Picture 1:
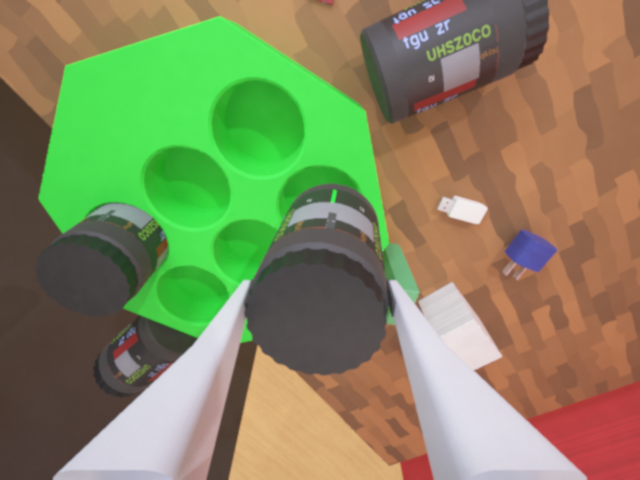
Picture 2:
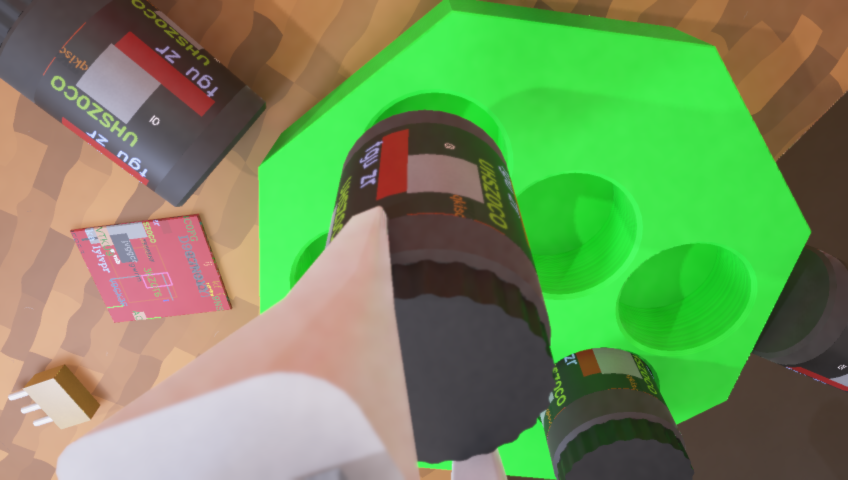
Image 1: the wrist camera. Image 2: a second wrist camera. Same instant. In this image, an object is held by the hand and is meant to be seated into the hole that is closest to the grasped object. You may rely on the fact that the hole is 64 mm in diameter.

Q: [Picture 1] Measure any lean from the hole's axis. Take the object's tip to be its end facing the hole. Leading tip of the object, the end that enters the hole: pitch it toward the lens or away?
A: Toward the lens

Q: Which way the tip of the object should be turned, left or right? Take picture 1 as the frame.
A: It should be turned to the left.

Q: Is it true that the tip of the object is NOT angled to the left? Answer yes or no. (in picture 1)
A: yes

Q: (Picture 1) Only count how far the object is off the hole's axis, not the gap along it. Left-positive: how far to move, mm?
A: 8 mm

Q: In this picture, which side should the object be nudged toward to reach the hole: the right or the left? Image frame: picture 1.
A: It should be nudged toward the left.

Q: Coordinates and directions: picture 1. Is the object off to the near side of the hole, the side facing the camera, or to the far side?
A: near

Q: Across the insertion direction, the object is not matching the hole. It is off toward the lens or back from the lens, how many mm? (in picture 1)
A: Toward the lens, 1 mm.
